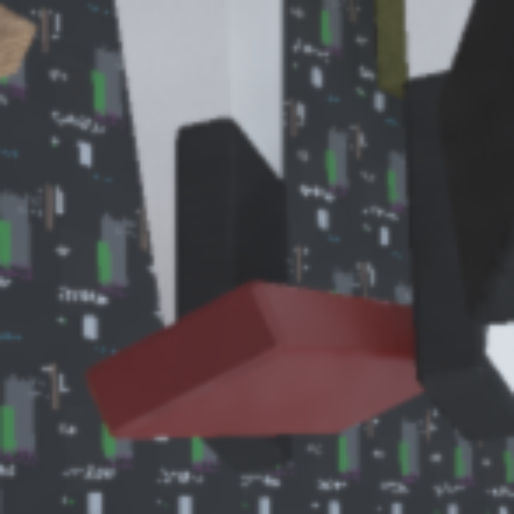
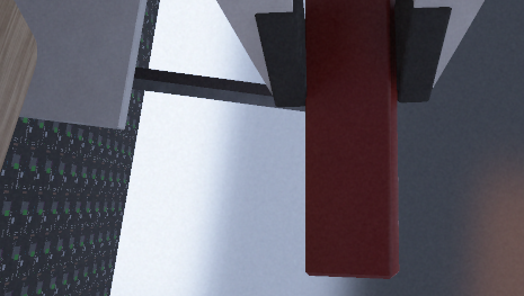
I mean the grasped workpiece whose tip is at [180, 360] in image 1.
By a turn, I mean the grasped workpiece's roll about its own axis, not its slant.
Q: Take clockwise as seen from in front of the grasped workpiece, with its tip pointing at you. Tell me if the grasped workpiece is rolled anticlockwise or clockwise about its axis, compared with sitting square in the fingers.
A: anticlockwise
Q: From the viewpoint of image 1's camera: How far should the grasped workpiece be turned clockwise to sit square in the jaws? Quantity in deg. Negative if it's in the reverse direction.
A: +18
